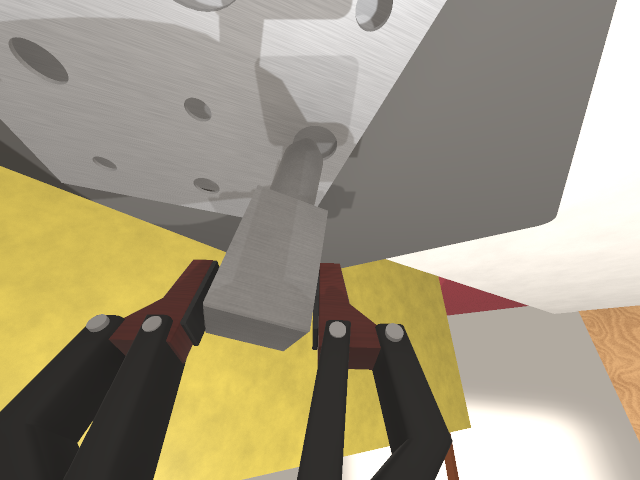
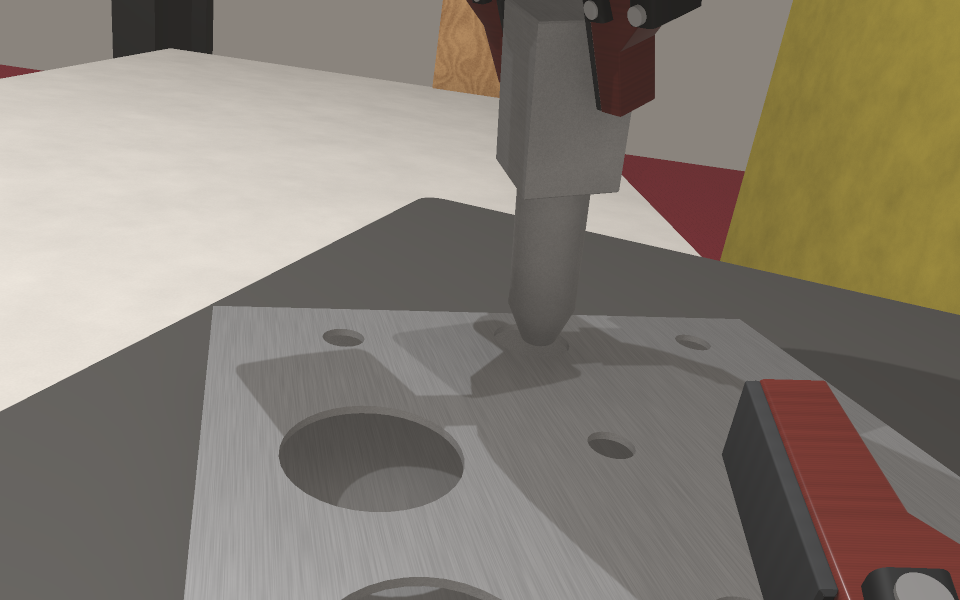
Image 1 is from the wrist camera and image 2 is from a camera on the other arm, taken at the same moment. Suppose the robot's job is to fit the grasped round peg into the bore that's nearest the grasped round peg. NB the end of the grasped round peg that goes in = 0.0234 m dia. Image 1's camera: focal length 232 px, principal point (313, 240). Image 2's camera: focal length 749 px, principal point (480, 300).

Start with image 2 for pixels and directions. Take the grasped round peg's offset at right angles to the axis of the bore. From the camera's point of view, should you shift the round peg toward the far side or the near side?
The far side

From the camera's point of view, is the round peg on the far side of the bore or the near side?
The near side

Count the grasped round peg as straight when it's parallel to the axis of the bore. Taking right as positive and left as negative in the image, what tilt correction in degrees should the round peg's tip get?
-4°

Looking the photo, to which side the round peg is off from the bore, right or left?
Right

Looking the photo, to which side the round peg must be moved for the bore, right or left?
Left

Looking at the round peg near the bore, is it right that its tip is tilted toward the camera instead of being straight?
No

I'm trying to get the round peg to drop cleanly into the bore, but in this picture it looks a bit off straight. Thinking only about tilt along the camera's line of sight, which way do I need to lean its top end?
Away from the camera
